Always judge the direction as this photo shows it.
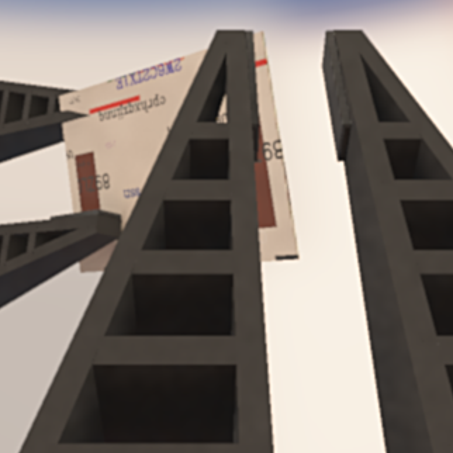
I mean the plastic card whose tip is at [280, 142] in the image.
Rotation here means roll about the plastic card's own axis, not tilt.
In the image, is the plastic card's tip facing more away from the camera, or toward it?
toward
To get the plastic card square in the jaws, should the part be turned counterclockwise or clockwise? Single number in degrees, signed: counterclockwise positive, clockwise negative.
-17
